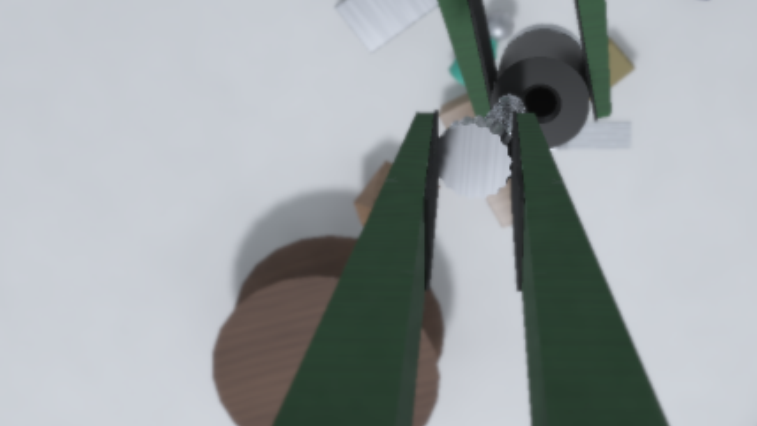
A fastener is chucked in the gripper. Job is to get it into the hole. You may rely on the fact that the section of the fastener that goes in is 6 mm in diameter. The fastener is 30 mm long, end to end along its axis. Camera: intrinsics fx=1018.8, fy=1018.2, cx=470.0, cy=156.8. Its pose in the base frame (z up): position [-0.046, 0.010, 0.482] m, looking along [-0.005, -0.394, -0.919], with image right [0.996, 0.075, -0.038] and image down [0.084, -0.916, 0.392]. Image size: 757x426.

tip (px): (510, 107)
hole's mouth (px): (540, 104)
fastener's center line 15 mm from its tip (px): (492, 133)
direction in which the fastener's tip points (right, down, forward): [0.26, -0.36, 0.89]
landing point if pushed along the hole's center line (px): (510, 106)
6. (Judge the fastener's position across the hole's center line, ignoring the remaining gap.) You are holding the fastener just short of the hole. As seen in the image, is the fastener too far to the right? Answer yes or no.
No
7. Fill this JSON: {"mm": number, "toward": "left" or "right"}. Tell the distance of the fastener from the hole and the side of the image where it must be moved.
{"mm": 6, "toward": "right"}
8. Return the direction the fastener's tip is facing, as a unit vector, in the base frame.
[0.23, 0.00, -0.97]
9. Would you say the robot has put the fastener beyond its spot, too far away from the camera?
Yes
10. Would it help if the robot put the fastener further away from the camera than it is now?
No
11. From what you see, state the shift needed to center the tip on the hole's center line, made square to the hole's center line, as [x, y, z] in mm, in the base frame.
[5.8, 1.3, 0.4]
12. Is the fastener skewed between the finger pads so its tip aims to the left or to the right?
right
